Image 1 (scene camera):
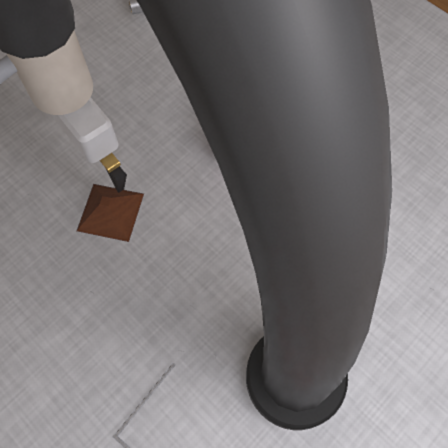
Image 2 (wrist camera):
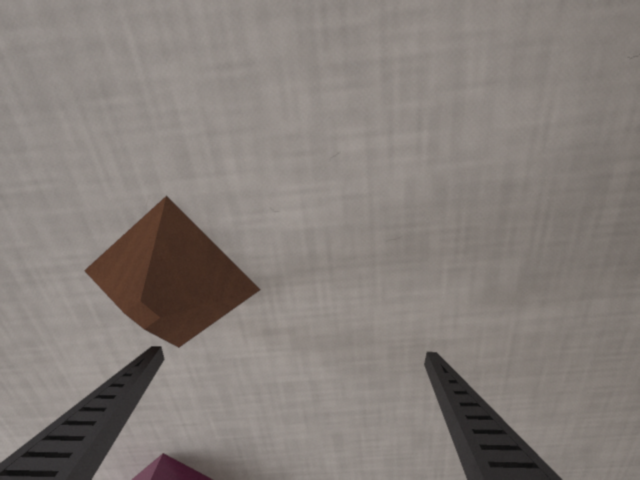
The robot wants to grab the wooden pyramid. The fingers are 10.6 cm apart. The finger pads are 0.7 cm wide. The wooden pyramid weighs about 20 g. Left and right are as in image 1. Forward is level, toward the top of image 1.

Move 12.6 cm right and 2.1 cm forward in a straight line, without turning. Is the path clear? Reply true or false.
true
